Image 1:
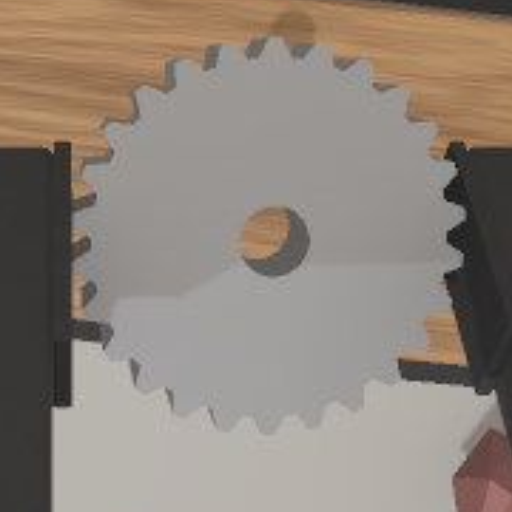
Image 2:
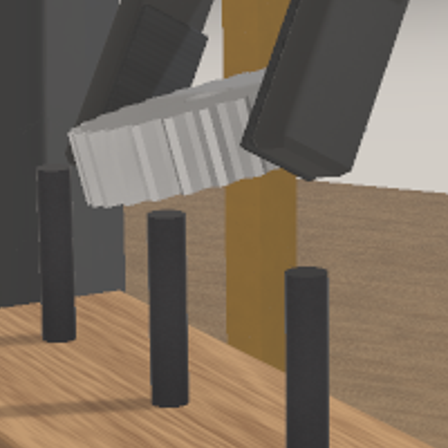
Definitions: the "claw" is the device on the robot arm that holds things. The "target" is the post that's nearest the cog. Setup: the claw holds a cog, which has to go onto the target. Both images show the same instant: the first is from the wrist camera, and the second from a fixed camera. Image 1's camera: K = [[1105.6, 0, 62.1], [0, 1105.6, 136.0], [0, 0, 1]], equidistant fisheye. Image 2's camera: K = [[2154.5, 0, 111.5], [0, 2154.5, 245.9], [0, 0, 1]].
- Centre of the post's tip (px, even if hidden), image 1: (206, 256)
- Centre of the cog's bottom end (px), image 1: (256, 226)
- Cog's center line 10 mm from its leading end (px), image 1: (270, 238)
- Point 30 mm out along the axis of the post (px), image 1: (188, 333)
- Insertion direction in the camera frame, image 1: [0.20, -0.22, 0.96]
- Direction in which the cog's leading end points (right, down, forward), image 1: [0.00, -0.06, 1.00]
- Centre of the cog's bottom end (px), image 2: (226, 165)
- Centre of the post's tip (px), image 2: (306, 271)
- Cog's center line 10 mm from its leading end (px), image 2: (211, 108)
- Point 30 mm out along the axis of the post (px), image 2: (305, 98)
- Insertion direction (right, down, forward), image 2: [0.03, 0.97, 0.24]
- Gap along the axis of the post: 18.7 mm
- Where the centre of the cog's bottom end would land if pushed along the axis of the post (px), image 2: (228, 272)
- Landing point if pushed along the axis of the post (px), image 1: (260, 188)
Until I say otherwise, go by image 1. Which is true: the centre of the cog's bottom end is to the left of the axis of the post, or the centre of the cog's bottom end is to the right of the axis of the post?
Right
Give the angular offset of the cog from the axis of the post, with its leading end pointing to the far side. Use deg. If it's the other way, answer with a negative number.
11
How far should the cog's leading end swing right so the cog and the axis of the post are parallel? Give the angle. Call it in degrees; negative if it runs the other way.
10
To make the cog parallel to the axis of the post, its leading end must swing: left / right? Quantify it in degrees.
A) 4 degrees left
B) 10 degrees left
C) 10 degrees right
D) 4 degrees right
C
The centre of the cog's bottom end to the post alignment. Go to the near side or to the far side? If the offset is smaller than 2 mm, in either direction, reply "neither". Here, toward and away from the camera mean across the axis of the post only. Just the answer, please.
Far side
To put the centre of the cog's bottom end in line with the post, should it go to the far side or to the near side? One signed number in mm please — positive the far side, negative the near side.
11.8
